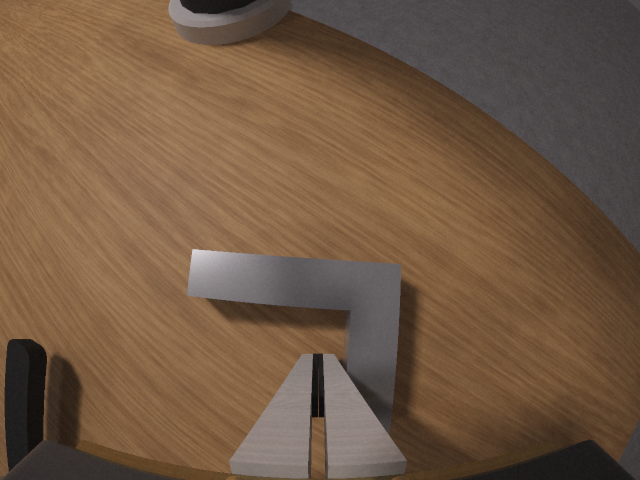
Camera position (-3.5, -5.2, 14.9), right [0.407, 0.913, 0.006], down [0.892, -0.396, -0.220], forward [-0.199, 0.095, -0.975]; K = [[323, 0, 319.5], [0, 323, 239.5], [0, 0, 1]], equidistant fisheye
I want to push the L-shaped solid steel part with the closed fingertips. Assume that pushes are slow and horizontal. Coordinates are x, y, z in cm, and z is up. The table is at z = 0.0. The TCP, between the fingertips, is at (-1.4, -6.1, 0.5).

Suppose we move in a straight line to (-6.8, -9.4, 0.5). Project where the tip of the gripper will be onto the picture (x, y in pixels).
(207, 281)

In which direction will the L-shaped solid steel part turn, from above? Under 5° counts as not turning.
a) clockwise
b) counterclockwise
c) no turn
a

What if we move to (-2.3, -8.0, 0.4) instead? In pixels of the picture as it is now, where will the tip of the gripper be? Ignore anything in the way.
(271, 359)

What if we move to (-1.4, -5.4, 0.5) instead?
(332, 356)

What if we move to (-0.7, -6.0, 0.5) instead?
(327, 376)

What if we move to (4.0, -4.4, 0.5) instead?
(399, 444)
